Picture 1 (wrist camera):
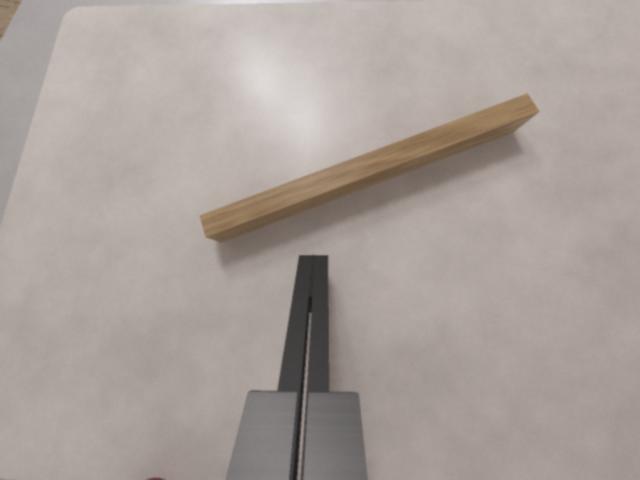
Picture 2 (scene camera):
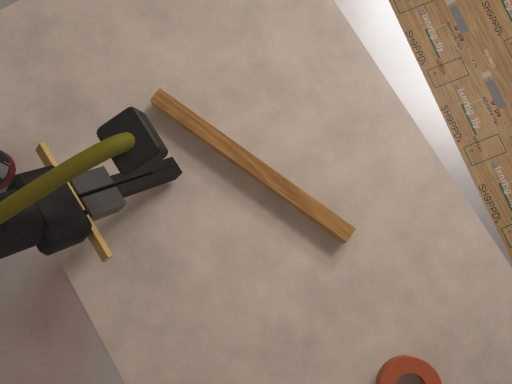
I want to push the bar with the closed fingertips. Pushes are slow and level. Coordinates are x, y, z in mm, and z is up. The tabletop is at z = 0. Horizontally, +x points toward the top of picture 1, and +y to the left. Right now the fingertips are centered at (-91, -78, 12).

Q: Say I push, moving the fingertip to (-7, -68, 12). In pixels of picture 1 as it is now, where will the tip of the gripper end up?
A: (302, 152)

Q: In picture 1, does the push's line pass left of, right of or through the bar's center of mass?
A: Left of it

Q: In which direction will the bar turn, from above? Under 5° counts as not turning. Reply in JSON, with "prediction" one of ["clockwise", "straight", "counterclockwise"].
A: {"prediction": "clockwise"}

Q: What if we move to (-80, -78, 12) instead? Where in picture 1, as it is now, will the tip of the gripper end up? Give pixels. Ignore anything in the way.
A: (314, 247)
